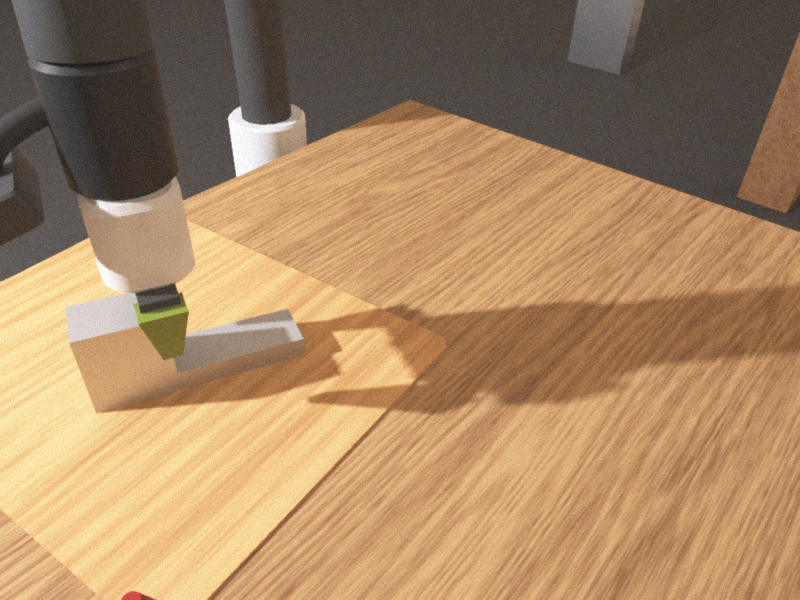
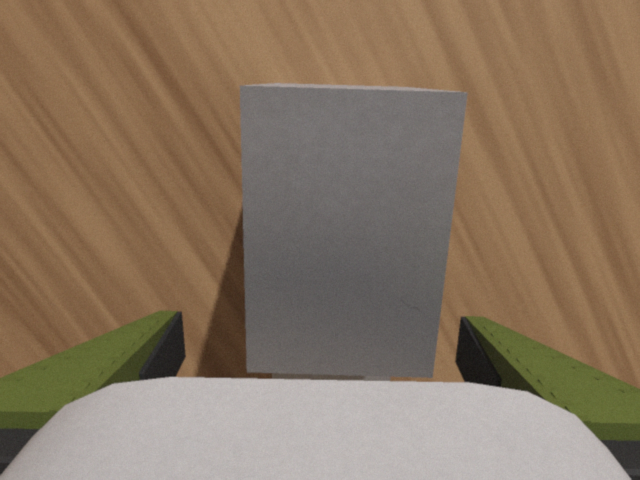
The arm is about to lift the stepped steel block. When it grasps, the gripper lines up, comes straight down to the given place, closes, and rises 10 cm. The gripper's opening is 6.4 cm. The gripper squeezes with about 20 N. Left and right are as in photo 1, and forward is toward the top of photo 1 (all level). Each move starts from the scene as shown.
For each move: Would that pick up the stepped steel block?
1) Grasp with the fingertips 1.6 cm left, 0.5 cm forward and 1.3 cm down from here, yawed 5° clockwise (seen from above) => Yes.
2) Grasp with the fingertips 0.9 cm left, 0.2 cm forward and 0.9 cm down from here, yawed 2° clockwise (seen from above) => Yes.
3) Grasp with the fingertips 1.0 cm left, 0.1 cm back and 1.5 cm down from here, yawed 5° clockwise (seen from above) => Yes.
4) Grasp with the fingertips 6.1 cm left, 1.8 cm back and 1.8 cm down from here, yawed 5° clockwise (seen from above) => No.
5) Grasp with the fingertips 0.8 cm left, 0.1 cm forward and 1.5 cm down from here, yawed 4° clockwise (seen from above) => Yes.
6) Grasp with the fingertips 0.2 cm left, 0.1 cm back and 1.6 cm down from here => Yes.
